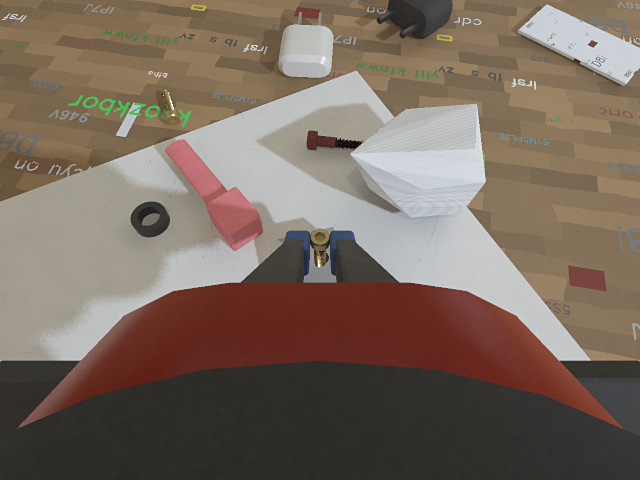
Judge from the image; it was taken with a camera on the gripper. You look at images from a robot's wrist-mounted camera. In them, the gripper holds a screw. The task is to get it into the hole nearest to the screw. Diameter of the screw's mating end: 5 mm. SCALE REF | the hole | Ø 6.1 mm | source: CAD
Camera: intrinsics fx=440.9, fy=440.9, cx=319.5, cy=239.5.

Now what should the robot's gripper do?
Shift the screw 0.09 cm to the right and 0.53 cm away from the viewer. Then slide it straight in.

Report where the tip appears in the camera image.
(319, 262)

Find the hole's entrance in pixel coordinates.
(322, 257)

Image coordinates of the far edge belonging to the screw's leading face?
(320, 257)

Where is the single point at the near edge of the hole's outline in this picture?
(322, 264)

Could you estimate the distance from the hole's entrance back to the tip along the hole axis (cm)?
0.62 cm

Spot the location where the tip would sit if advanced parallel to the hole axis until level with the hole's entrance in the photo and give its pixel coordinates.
(319, 268)

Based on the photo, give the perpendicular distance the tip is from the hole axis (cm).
0.54 cm
